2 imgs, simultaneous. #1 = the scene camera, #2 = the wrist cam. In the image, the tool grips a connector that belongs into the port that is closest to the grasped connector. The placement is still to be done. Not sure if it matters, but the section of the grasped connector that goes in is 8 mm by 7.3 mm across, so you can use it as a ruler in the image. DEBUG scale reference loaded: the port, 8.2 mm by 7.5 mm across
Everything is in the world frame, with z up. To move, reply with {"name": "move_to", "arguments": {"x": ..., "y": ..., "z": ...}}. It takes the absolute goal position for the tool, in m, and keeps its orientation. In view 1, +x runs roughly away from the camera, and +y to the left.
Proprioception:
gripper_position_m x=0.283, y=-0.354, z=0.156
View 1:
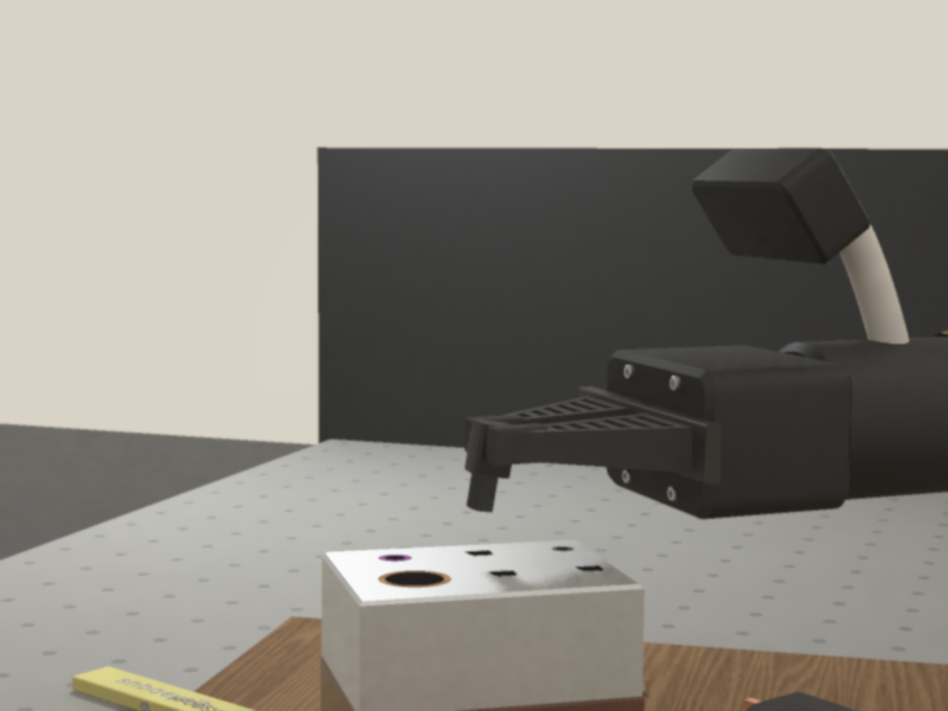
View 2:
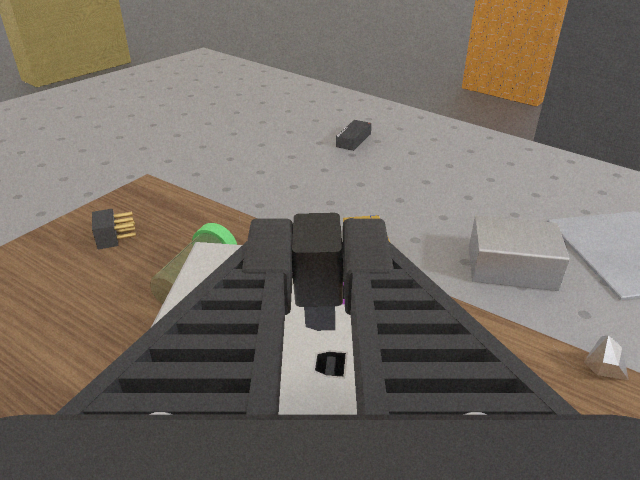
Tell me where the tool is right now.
x=0.283, y=-0.354, z=0.156
